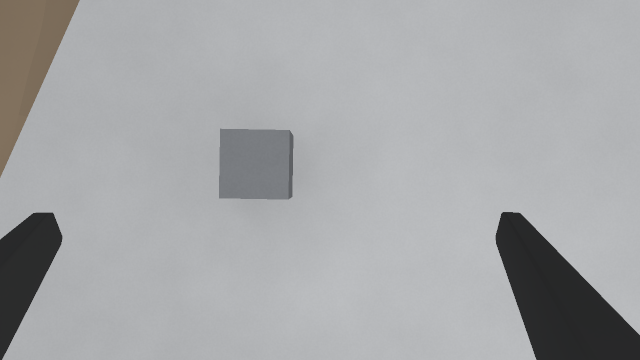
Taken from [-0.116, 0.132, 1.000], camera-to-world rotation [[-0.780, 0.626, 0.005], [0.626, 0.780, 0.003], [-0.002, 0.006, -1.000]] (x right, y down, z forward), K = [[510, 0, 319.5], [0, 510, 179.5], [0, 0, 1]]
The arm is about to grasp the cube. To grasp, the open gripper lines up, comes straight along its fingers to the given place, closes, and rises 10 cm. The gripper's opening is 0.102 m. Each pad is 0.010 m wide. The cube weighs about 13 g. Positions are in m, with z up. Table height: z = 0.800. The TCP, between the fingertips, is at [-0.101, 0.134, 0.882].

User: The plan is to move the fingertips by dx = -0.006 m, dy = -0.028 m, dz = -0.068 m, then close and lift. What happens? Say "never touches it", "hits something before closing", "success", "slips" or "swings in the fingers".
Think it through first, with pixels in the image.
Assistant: Open fingertips: [117, 136] and [397, 136]
Their height above the table: 0.015 m
Way in: clear.
The fingers overlap it by 0.015 m from their tips.
Width at the pads: 0.024 m
Once gripped, the pads press on it head-on.
Weight: about 13 g
Center of mass: [258, 165]
The pads can hold that.
Answer: success

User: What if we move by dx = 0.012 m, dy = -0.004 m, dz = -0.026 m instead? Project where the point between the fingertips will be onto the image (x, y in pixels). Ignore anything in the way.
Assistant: [245, 232]

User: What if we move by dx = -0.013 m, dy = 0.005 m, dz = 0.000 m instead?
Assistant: [335, 205]

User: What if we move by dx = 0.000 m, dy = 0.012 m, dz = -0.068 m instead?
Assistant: [313, 232]

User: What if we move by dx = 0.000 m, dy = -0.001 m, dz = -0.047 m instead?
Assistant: [288, 209]

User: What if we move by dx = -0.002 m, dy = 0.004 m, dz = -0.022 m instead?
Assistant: [297, 223]

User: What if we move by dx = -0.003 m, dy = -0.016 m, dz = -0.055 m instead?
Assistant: [270, 168]
